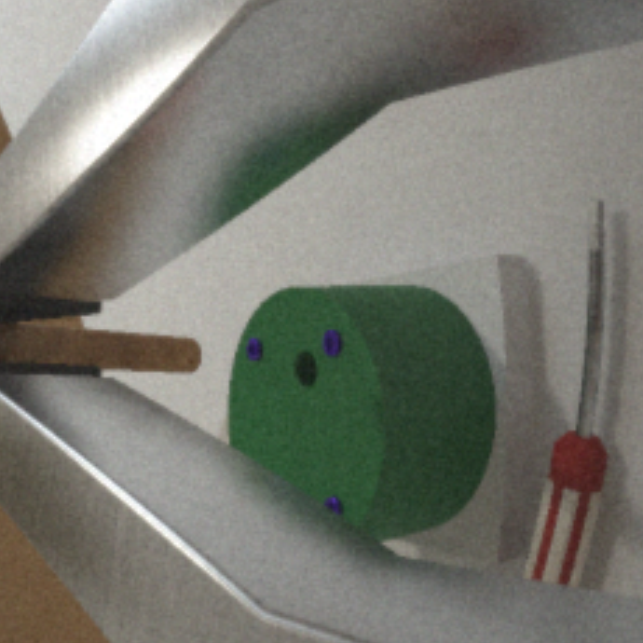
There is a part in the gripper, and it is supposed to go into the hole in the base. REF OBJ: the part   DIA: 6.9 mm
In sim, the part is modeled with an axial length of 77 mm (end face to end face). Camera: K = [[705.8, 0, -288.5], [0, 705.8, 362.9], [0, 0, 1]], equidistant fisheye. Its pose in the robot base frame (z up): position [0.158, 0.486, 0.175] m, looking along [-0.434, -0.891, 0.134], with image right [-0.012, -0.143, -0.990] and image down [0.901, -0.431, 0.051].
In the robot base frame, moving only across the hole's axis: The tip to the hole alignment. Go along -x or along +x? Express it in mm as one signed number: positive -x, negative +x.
0.6
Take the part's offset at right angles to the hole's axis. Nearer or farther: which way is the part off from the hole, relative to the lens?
Nearer
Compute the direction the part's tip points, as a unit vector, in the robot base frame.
[-0.07, -0.34, -0.94]
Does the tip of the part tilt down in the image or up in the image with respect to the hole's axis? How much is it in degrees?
Down, 4.0°
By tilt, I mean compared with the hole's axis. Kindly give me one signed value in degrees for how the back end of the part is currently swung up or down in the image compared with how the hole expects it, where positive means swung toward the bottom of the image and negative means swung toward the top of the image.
-4.0°
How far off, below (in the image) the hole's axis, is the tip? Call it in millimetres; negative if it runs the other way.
-4.6
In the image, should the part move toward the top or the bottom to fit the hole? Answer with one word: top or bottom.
bottom
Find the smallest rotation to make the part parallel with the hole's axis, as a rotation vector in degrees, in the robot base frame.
[20, -4, 0]
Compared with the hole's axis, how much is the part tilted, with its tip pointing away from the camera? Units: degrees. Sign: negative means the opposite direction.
19.6
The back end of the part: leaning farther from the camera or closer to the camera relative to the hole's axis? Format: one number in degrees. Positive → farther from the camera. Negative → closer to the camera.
-19.6
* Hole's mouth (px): (304, 370)
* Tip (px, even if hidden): (191, 355)
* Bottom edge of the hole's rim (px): (305, 387)
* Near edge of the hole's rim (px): (315, 369)
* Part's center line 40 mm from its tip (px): (39, 346)
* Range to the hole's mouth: 18.0 cm
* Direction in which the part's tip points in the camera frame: [0.98, 0.03, 0.20]
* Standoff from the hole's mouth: 40.5 mm
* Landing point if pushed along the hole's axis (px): (335, 346)
